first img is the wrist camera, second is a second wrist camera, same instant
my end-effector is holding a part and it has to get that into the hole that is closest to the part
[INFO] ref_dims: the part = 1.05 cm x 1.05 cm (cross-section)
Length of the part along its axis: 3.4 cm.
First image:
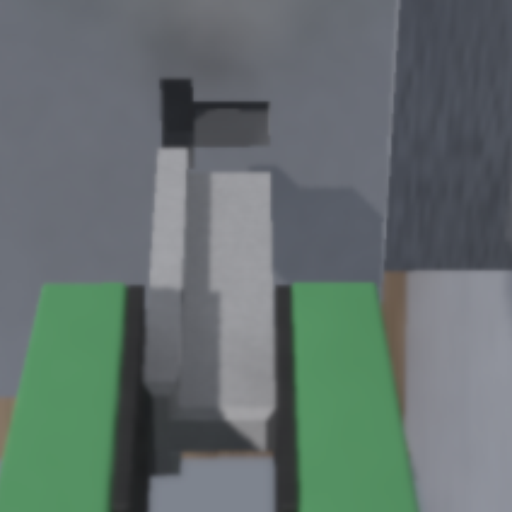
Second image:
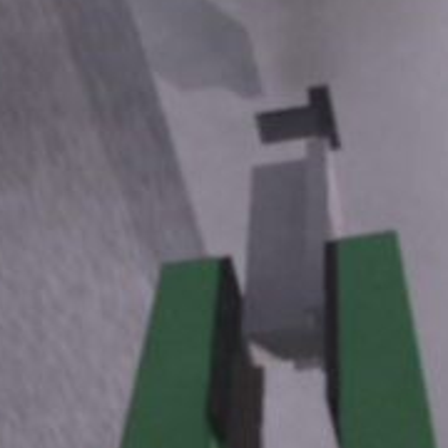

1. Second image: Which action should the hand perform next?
It's lined up and straight, so push it straight in.
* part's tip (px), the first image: (214, 189)
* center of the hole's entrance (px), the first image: (215, 124)
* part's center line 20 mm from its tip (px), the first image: (212, 324)
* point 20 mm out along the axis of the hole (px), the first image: (214, 245)
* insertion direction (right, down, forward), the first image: [-0.01, -0.62, 0.78]
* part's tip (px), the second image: (295, 172)
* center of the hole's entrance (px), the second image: (296, 123)
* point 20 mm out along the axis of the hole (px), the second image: (293, 210)
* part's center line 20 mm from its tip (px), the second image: (293, 268)
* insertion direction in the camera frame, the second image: [0.00, -0.62, 0.78]
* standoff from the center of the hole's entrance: 11 mm
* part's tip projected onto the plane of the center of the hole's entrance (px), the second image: (296, 124)
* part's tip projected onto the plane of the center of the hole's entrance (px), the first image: (215, 122)
